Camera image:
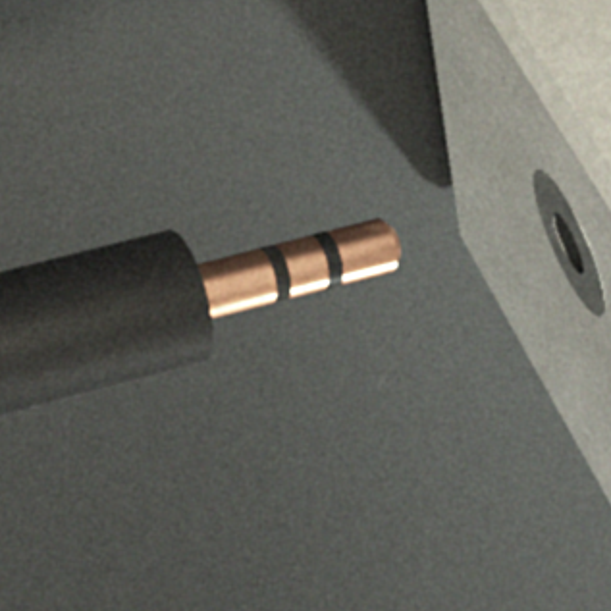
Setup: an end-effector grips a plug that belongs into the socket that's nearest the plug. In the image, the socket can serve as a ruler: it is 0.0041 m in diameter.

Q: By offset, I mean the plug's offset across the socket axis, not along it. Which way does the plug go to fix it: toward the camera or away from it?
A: Toward the camera, 2.4 mm.
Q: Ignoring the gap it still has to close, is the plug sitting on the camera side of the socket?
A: No
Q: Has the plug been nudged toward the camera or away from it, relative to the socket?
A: Away from it
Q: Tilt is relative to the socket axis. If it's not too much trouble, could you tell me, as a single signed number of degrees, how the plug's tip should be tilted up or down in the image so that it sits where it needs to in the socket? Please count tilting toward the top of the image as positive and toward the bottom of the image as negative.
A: +6°
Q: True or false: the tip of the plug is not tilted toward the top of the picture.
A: True
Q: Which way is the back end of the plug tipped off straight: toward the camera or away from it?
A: The back end is tipped toward the camera.
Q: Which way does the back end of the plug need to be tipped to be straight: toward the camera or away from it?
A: The back end needs to be tipped away from the camera.
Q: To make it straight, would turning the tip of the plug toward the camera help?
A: Yes
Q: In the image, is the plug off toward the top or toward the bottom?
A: Top
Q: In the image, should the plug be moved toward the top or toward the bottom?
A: Bottom
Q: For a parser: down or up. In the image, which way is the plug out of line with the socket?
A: up
